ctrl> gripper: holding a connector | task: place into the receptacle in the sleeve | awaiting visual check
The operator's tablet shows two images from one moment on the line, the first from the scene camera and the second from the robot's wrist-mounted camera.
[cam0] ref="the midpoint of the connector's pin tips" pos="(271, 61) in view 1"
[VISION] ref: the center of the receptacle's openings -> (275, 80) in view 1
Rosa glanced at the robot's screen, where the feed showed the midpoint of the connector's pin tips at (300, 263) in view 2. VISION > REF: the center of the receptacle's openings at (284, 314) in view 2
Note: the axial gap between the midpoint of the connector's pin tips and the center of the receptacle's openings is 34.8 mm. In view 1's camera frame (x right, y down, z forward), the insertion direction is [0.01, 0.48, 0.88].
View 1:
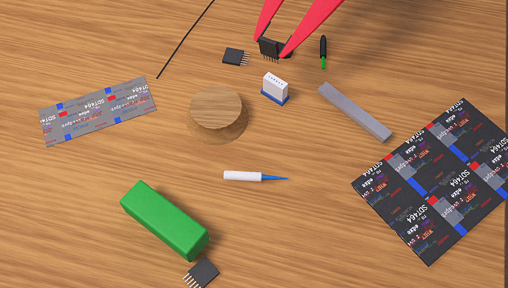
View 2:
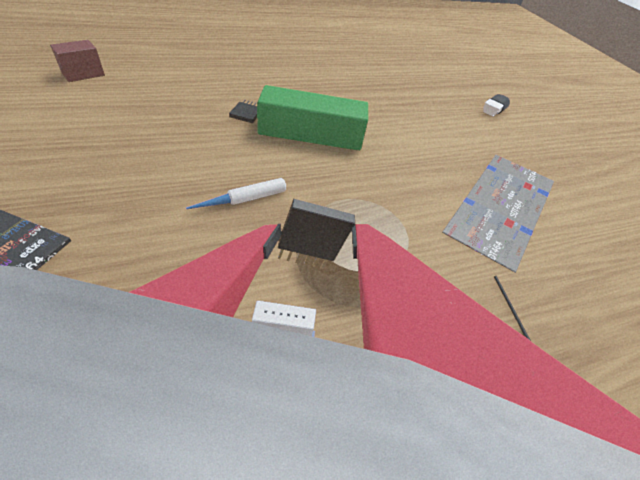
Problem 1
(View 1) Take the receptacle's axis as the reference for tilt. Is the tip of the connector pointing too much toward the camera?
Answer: Yes
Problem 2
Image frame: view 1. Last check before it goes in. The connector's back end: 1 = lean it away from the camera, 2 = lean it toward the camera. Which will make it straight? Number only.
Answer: 2
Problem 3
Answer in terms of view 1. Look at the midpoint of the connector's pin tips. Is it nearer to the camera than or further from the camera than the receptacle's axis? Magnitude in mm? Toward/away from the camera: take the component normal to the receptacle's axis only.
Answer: 0.9 mm nearer
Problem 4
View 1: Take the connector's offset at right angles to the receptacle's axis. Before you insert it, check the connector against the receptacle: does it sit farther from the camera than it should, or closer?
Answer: Closer
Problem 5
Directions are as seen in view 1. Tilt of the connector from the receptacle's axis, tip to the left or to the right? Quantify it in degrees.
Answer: 9.0° right
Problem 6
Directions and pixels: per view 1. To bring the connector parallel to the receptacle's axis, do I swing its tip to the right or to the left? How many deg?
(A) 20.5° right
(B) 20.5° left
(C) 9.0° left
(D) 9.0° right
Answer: C
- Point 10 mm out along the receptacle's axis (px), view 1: (275, 74)
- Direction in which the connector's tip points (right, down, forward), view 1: [0.16, 0.57, 0.81]
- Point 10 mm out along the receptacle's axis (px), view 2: (285, 302)
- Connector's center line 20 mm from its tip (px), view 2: (315, 230)
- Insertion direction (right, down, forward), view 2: [-0.13, 0.66, 0.74]
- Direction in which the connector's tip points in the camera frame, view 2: [-0.31, 0.62, 0.72]
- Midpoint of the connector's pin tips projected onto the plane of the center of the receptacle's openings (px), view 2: (294, 308)
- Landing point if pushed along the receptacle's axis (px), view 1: (270, 80)
